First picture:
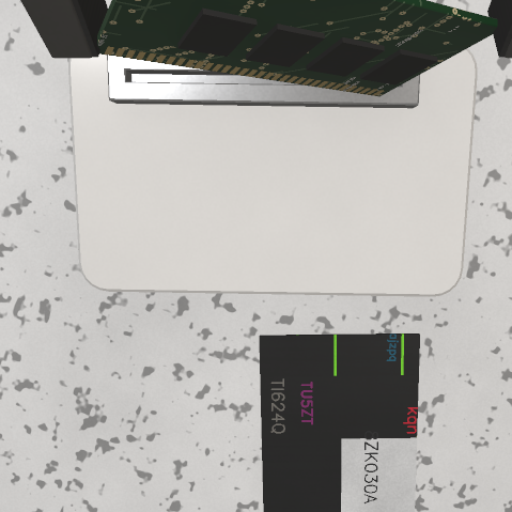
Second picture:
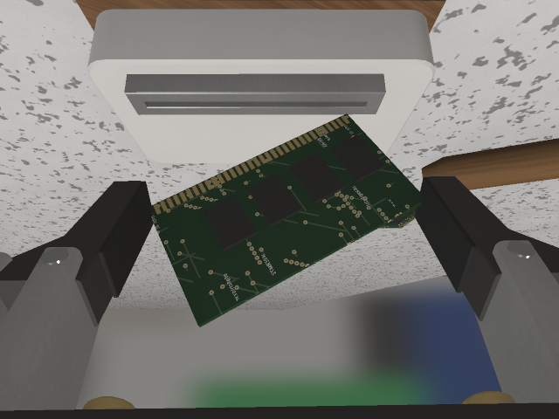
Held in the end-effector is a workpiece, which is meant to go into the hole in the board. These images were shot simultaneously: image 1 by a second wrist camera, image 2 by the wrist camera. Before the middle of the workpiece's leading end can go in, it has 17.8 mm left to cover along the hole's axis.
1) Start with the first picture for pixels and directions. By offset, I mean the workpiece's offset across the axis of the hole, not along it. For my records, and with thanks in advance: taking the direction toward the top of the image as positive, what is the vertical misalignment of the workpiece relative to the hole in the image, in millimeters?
-2 mm
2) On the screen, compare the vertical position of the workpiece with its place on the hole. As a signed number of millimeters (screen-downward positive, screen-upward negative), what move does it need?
-2 mm
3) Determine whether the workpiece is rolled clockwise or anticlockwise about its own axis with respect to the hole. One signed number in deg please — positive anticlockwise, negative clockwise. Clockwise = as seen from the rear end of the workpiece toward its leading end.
+1
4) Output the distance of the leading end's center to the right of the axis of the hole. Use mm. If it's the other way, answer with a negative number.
-1
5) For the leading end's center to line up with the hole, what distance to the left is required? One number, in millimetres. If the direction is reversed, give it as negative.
-1
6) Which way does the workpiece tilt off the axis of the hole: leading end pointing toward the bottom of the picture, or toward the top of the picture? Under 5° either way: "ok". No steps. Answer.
Down
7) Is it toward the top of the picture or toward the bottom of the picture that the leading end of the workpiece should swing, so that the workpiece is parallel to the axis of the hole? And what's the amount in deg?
12° up
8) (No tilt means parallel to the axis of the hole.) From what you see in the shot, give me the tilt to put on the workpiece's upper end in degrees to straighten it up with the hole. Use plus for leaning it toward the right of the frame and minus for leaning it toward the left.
-29°
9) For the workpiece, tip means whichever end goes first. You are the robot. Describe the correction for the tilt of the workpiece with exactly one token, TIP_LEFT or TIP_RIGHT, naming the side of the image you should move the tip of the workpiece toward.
TIP_RIGHT
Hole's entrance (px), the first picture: [263, 77]
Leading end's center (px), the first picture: [254, 74]
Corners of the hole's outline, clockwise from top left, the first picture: [125, 69], [402, 73], [401, 86], [126, 81]
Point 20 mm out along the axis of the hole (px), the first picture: [259, 61]
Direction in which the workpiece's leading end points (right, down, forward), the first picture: [-0.48, 0.05, 0.88]
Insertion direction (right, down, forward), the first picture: [0.00, -0.19, 0.98]
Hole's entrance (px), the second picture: [256, 104]
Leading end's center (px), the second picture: [253, 159]
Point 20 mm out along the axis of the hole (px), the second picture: [255, 162]
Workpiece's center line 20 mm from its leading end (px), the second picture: [285, 206]
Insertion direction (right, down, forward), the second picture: [-0.01, -0.95, 0.32]
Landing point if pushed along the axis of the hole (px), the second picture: [253, 108]
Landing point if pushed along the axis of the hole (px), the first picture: [259, 87]
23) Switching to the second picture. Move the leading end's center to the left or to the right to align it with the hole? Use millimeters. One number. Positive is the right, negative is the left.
+1
